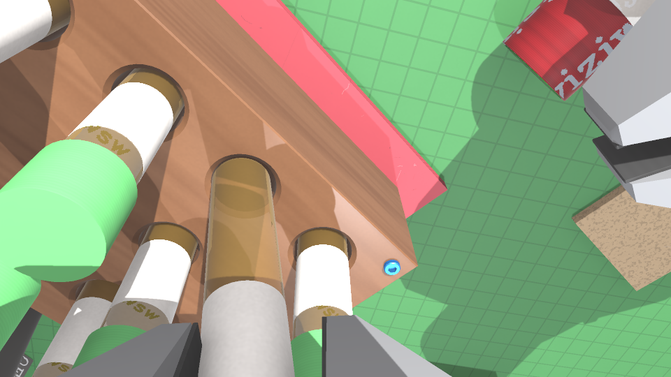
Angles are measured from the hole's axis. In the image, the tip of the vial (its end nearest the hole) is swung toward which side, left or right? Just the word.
left
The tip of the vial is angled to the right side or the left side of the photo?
It is angled to the left side.
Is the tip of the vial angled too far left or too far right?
Too far left
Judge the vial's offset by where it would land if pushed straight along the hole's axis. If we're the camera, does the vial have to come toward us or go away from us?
away from us
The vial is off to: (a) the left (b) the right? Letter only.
a
